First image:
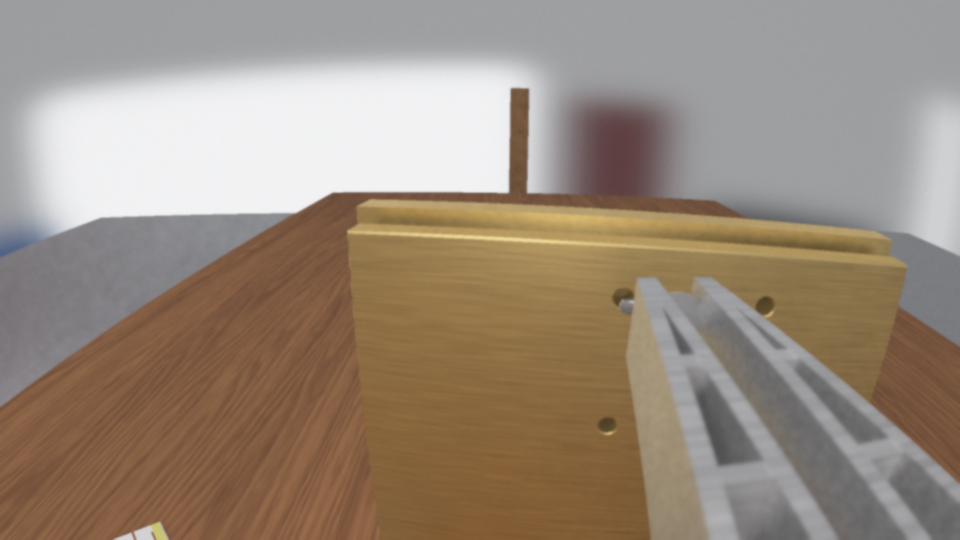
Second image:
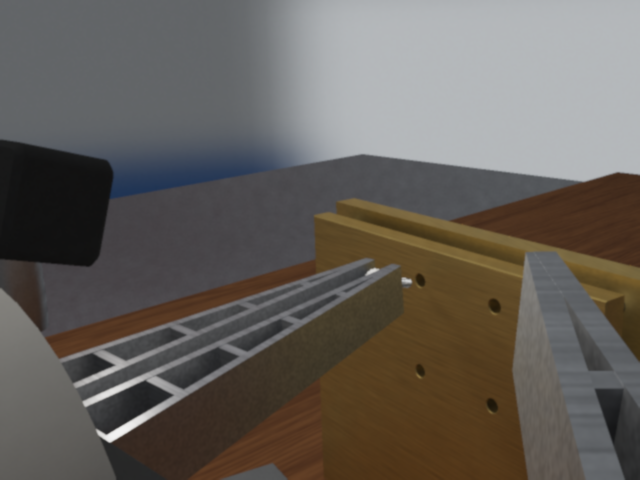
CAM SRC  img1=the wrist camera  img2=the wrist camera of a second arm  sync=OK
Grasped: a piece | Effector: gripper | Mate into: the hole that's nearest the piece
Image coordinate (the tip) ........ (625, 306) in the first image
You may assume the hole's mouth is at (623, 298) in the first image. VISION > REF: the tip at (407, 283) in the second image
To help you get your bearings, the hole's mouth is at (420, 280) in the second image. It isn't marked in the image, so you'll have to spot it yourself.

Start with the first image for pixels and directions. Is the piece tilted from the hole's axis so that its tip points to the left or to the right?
left

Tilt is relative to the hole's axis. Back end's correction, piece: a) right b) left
b

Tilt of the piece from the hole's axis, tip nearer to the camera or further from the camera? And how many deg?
further, 12°

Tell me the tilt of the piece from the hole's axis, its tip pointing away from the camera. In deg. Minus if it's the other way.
12

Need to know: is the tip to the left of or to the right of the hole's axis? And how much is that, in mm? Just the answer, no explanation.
right, 0.1 mm
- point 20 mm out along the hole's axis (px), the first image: (633, 340)
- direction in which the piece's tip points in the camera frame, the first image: [-0.17, 0.00, 0.99]
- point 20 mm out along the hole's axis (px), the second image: (370, 294)
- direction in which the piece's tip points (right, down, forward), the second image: [0.55, 0.08, 0.83]
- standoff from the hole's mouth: 5.1 mm
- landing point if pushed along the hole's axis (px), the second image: (420, 279)
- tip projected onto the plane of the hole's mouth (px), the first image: (623, 297)
